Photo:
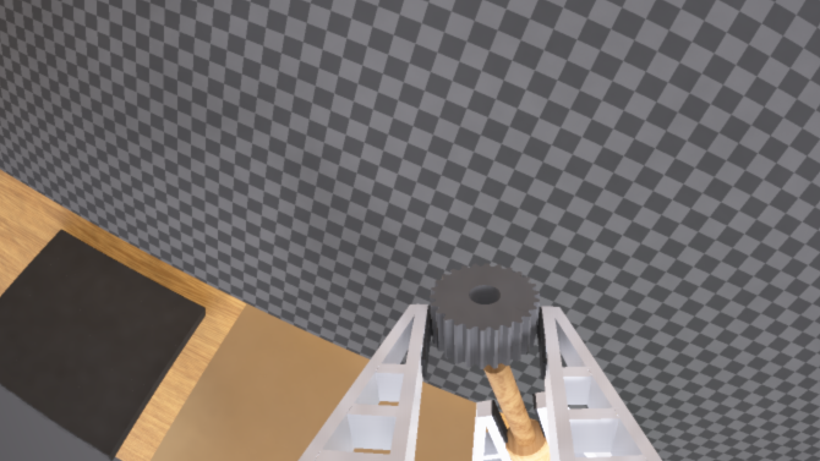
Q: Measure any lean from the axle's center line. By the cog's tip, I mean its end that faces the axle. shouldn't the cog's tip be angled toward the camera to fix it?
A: no

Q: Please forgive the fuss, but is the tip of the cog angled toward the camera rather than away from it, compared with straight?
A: Yes

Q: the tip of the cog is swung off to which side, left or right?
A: left
